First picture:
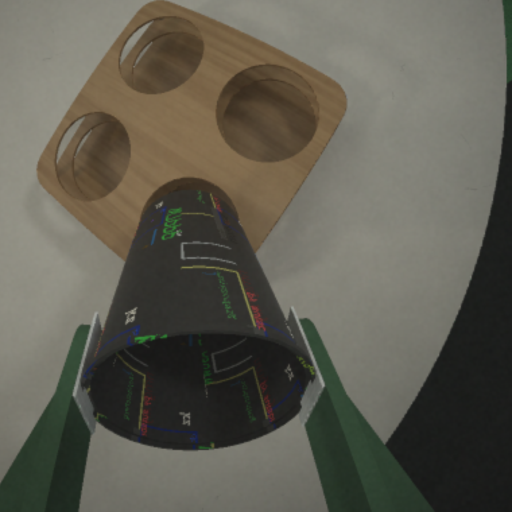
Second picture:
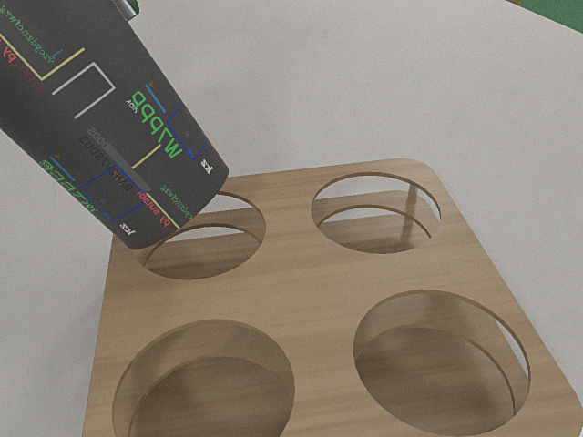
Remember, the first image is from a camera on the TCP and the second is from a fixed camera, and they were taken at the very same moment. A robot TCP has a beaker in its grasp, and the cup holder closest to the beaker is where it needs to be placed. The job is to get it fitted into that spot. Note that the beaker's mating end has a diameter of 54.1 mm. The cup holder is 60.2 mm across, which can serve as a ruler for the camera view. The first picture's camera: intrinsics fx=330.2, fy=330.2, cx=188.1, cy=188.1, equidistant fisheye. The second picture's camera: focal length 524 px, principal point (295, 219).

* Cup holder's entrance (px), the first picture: (187, 229)
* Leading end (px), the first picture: (189, 238)
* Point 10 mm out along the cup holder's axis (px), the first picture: (182, 229)
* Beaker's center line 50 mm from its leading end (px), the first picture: (192, 302)
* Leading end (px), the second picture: (177, 204)
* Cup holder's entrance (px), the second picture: (199, 230)
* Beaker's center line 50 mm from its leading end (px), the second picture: (95, 110)
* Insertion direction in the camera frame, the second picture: [0.02, 0.76, 0.65]
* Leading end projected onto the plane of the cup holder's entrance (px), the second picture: (183, 232)
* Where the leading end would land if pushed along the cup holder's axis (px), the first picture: (196, 237)

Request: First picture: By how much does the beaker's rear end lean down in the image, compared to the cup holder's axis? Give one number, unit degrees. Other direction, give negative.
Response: 30

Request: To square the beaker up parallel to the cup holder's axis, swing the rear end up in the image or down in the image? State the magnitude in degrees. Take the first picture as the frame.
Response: Up, 30°

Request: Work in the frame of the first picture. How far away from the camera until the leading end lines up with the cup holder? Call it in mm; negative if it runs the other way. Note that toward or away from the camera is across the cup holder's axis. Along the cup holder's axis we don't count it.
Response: 5.1

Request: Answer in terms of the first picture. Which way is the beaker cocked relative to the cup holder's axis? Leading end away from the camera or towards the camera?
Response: Away
